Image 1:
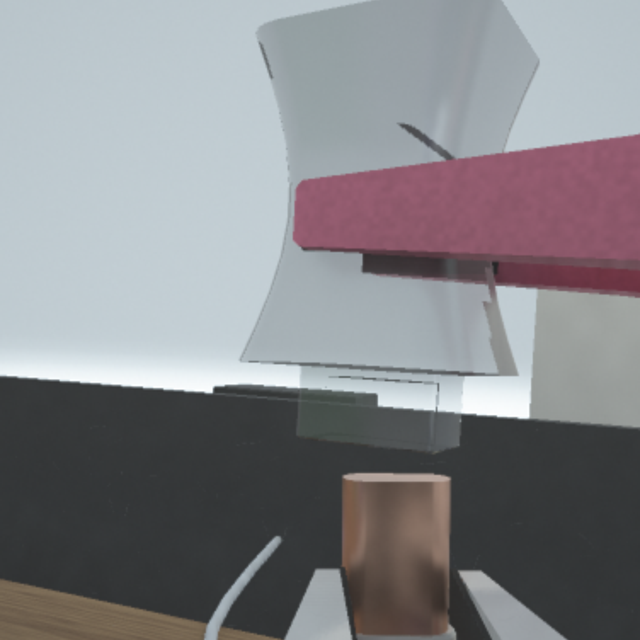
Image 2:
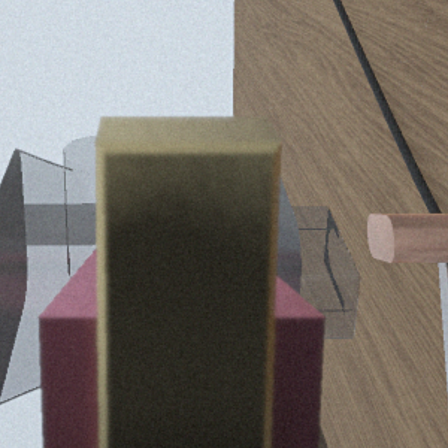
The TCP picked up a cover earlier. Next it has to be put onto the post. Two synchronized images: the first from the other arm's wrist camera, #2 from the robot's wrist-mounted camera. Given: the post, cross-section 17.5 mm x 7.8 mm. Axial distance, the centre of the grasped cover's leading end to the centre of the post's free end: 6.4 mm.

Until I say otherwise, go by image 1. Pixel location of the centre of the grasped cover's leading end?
(377, 442)
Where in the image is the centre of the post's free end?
(396, 477)
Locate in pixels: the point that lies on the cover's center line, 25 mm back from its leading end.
(386, 281)
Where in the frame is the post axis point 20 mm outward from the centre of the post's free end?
(397, 355)
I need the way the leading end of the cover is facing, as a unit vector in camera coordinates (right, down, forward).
[-0.06, 1.00, 0.04]
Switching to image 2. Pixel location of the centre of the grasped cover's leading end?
(340, 268)
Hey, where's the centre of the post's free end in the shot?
(380, 237)
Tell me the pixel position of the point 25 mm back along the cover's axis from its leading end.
(202, 268)
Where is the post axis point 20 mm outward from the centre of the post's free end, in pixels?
(266, 237)
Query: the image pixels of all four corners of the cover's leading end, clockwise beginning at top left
(328, 204), (361, 276), (354, 341), (323, 261)
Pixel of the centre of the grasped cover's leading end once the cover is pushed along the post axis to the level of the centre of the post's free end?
(376, 268)
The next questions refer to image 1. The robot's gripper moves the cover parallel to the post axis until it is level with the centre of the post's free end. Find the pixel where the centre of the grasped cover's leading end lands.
(376, 483)
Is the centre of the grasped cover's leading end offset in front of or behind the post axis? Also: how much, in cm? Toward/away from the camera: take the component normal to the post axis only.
0.6 cm in front
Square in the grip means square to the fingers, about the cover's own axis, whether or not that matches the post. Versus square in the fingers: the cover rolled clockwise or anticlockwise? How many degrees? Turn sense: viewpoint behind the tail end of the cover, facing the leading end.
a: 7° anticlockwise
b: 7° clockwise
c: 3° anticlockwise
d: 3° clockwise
b
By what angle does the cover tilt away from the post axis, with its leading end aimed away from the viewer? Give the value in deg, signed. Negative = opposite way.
-1
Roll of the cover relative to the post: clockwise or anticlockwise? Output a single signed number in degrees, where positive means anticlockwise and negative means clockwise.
-30
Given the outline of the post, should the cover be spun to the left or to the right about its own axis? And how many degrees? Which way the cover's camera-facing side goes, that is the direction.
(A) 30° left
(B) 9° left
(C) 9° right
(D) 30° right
D
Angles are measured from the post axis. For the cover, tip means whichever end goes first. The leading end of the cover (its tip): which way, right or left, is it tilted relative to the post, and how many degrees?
Left, 3°
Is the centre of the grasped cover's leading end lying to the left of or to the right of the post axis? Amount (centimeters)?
0.3 cm left
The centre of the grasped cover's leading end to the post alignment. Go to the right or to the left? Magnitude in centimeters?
0.3 cm right
